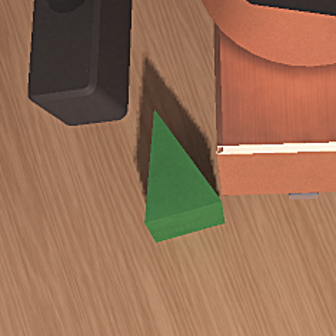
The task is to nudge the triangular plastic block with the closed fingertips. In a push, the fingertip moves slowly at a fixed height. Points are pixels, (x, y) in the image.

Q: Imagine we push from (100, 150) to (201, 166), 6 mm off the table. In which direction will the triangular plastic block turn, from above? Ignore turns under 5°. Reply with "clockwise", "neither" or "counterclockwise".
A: clockwise
